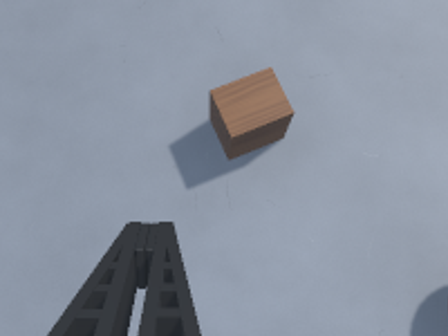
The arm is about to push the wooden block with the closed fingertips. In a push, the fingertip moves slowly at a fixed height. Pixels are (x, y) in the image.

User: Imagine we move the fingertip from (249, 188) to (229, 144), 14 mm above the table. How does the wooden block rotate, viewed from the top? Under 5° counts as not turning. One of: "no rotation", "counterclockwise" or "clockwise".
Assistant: clockwise

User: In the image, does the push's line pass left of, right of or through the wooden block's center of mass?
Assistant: Left of it

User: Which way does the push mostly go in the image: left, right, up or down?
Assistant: up
